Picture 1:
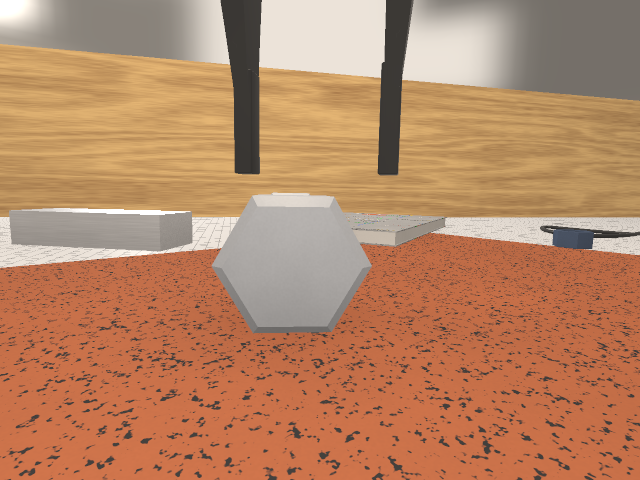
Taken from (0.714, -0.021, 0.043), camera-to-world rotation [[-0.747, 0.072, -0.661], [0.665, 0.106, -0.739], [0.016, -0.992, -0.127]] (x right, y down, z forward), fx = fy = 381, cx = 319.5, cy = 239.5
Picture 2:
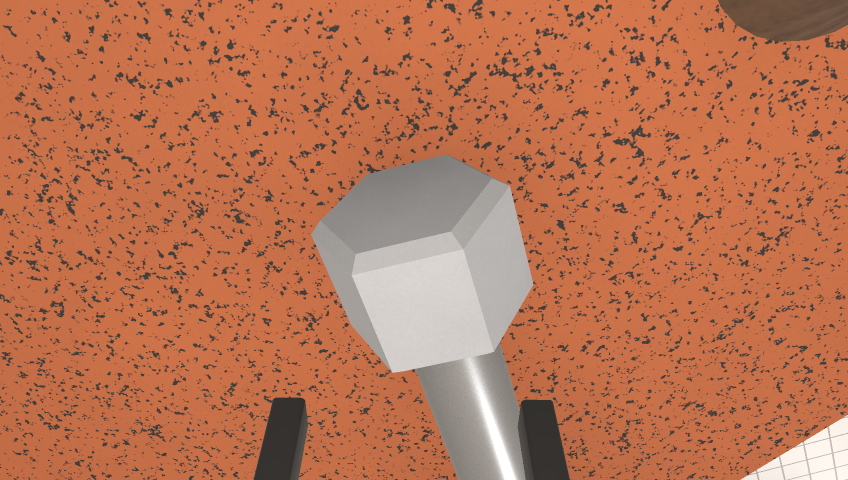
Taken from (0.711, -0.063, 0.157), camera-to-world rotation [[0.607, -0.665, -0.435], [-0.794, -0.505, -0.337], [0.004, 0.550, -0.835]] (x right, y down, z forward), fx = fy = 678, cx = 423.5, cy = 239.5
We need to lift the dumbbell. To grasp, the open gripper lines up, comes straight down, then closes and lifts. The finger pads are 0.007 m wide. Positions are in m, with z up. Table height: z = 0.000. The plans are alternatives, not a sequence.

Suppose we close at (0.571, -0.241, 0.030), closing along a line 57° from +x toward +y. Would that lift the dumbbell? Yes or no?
No

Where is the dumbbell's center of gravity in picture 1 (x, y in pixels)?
(291, 234)

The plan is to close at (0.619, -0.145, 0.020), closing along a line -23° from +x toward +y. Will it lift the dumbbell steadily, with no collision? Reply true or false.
false
